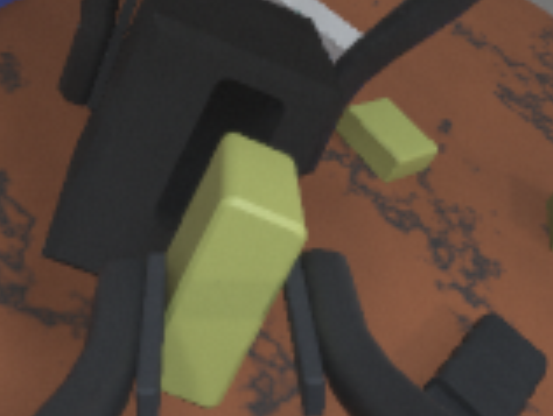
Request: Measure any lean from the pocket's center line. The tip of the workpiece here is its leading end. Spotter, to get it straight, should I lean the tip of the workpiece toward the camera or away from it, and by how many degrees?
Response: Toward the camera, 4.2°
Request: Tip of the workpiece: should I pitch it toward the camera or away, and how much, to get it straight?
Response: Toward, 4.2°
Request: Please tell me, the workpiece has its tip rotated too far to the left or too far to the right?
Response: Too far to the right.
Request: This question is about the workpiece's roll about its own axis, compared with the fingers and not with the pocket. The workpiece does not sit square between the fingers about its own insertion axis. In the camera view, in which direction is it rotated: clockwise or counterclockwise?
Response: Clockwise
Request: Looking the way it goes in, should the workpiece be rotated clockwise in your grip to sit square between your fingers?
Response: No
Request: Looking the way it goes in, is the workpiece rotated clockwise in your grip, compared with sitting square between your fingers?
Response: Yes
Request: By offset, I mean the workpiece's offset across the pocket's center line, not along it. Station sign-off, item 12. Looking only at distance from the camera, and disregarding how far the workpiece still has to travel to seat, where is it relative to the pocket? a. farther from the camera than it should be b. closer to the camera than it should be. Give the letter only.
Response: a
